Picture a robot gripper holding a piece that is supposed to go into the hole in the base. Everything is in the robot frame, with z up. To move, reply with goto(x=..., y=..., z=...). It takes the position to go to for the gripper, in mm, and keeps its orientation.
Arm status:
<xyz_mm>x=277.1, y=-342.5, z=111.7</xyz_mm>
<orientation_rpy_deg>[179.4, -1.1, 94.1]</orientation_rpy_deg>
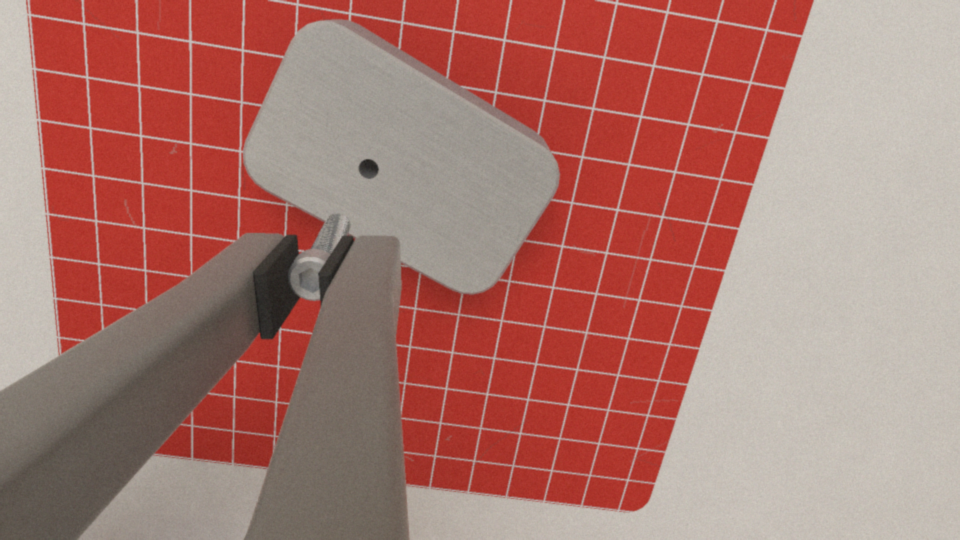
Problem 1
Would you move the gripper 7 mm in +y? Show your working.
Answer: Now at x=277.1, y=-342.5, z=111.7
Move by x=0.0, y=7.0, z=0.0
x: 277.1 + 0.0 = 277.1
y: -342.5 + 7.0 = -335.5
z: 111.7 + 0.0 = 111.7
=> goto(x=277.1, y=-335.5, z=111.7)
